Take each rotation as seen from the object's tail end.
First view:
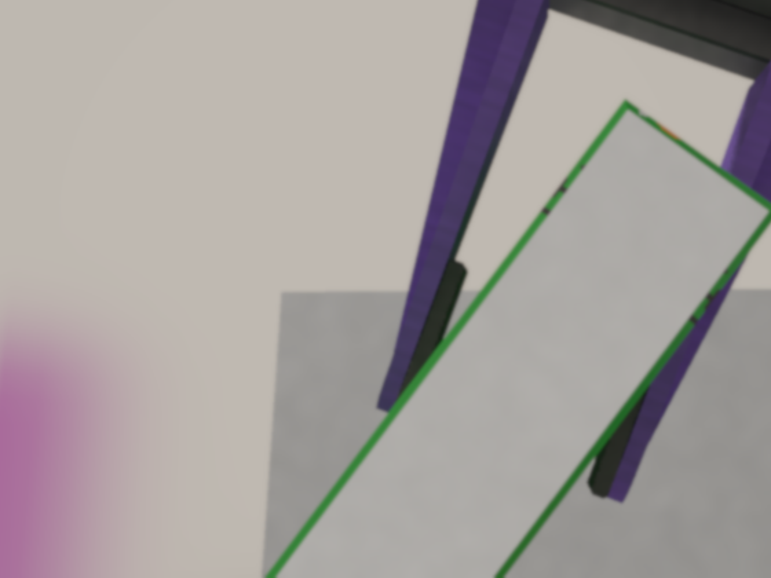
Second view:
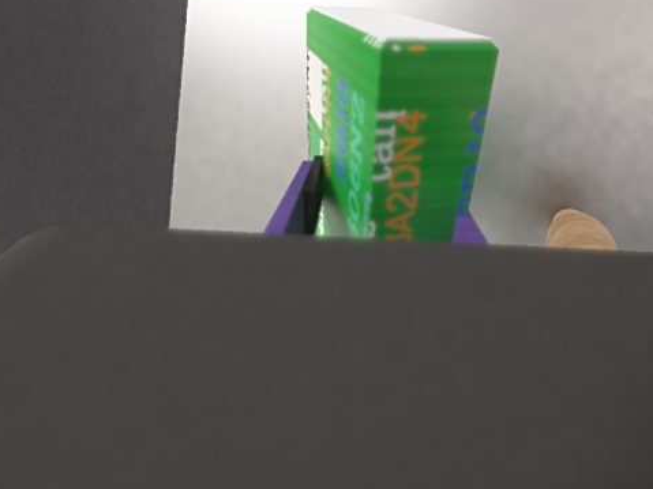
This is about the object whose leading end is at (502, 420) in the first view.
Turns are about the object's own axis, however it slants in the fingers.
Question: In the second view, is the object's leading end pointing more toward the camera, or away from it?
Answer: Away
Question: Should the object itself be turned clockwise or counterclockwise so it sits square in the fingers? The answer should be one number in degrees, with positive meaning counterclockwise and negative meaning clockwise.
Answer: -16.4
